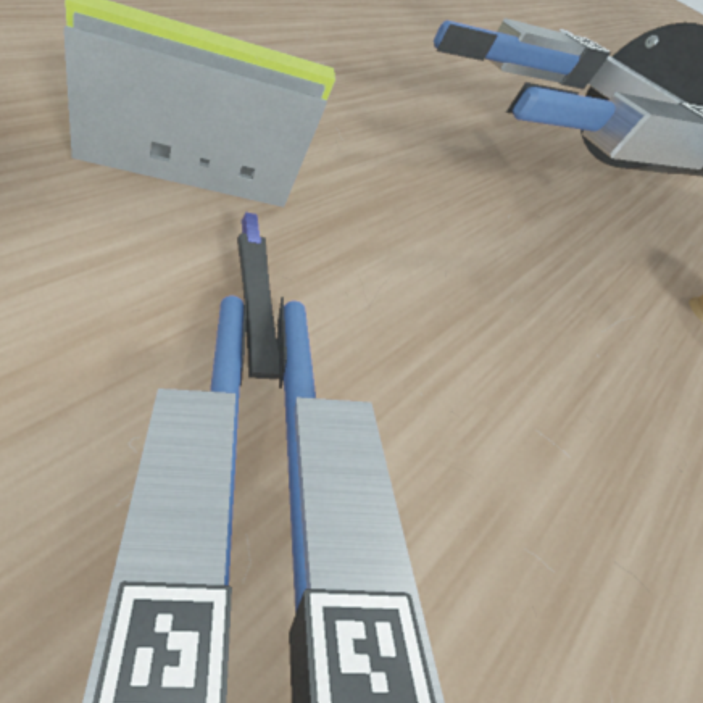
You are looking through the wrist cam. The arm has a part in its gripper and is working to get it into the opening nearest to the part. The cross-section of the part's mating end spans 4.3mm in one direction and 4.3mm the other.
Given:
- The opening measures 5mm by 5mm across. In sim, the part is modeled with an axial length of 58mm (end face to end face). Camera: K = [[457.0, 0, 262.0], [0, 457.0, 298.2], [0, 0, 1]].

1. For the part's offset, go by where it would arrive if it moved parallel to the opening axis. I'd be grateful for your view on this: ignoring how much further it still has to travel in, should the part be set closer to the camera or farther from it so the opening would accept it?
closer
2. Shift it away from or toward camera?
Toward
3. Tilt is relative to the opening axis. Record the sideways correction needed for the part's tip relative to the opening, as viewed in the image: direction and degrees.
Right, 7°
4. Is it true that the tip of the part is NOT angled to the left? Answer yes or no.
no
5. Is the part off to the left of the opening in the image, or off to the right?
It's off to the right.
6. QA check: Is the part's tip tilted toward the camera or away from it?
The tip is tilted 6° toward the camera.
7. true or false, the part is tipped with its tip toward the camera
true
